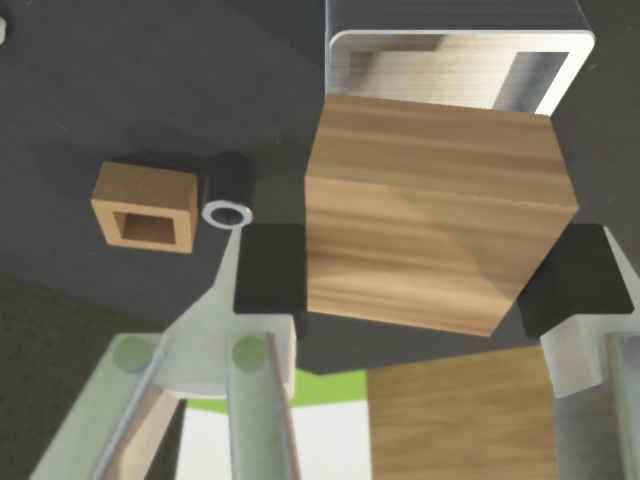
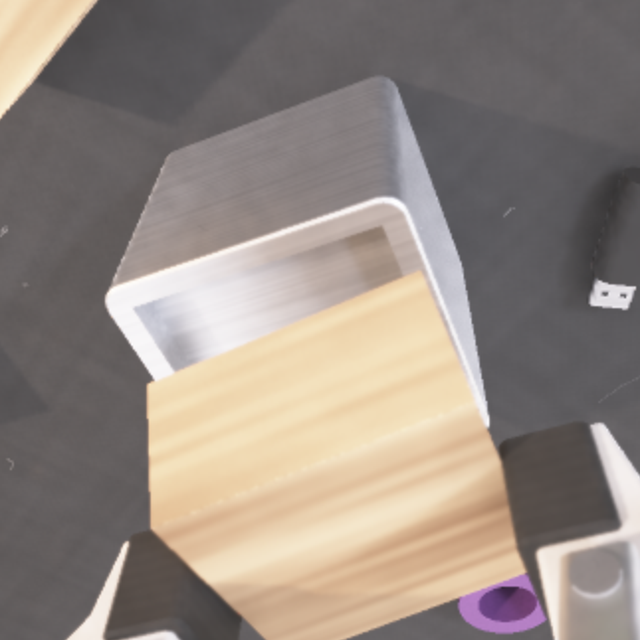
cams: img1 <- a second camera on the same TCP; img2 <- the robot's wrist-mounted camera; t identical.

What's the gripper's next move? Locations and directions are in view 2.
Tilt the gripped block's rear end 12° left and 5° toward the camera, pivoting on its leading end. Move the gripped block 4.4 mm left and 3.2 mm away from the camera. Then guide it straight in.
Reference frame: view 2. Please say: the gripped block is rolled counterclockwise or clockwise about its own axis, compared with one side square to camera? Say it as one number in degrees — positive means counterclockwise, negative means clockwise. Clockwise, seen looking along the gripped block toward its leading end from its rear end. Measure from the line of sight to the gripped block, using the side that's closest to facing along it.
12
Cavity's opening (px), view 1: x=434, y=130
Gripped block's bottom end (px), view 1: x=415, y=184
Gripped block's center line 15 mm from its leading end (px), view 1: x=413, y=242
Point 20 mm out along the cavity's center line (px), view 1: x=449, y=210
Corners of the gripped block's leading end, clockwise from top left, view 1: x=327, y=92, x=548, y=114, x=480, y=252, x=323, y=232
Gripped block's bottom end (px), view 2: x=334, y=414
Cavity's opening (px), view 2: x=305, y=368
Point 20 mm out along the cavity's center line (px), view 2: x=297, y=466
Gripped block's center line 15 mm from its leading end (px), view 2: x=357, y=506
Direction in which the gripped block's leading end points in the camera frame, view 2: [-0.18, -0.65, 0.74]
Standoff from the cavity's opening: 13.2 mm
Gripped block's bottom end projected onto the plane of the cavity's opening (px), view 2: x=336, y=353
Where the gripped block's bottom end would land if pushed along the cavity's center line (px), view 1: x=408, y=134
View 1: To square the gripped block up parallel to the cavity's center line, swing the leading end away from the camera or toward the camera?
Toward
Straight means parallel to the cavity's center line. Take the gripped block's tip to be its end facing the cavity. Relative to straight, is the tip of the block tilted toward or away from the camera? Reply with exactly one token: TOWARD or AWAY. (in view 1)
AWAY
